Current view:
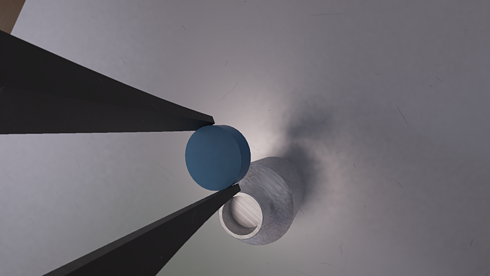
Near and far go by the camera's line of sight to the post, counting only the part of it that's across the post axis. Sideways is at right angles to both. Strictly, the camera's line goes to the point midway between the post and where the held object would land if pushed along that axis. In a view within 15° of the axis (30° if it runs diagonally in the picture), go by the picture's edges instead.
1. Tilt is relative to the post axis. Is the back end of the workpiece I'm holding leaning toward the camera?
No.
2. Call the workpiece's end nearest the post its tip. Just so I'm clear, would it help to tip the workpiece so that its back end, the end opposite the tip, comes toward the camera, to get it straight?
Yes
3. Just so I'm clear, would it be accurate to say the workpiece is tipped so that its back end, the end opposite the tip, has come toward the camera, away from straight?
No
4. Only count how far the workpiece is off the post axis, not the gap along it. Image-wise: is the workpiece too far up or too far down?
Too far up
